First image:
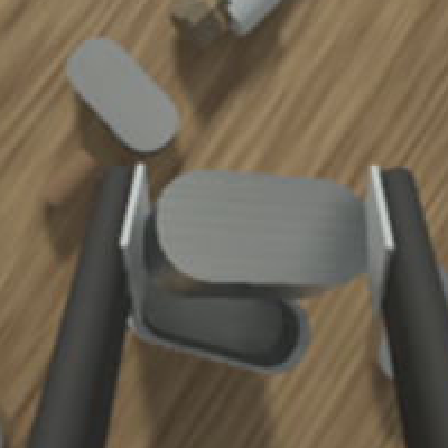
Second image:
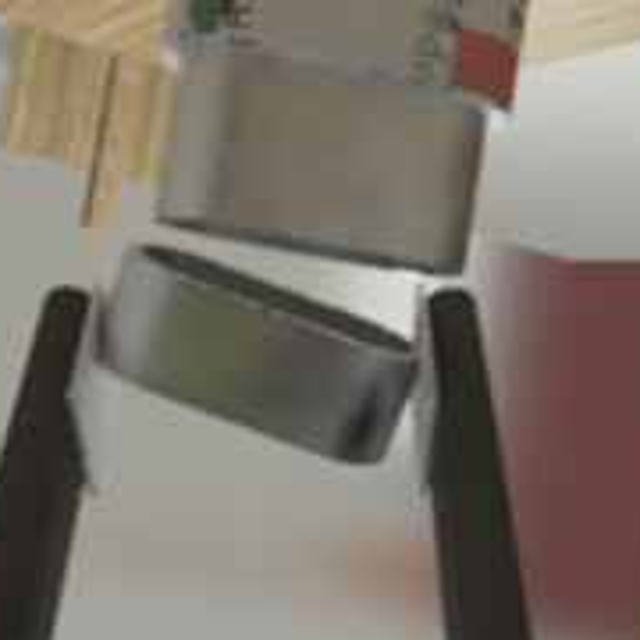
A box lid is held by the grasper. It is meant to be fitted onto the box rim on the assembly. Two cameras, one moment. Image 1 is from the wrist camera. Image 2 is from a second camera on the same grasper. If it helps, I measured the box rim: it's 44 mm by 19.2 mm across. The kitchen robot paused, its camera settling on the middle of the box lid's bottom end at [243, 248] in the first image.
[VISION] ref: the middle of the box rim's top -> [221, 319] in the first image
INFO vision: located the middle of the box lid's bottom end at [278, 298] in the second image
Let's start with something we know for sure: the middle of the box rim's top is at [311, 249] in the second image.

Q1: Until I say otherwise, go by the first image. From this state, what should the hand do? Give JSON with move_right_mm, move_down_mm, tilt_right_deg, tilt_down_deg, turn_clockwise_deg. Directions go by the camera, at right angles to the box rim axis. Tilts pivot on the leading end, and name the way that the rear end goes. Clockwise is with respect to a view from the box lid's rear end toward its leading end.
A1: {"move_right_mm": -4.3, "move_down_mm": 16.9, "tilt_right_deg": -12, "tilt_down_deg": 14, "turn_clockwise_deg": 15}

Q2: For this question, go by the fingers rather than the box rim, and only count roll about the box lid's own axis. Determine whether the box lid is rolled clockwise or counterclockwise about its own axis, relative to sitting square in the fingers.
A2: Counterclockwise
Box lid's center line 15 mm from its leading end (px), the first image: [266, 230]
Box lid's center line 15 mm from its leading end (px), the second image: [245, 386]
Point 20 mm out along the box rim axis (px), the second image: [287, 392]
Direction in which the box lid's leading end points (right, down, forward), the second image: [0.35, -0.92, -0.19]
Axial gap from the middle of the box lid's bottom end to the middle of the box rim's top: 6.3 mm
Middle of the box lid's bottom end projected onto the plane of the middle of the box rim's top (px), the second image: [285, 257]
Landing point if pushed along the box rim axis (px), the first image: [239, 248]
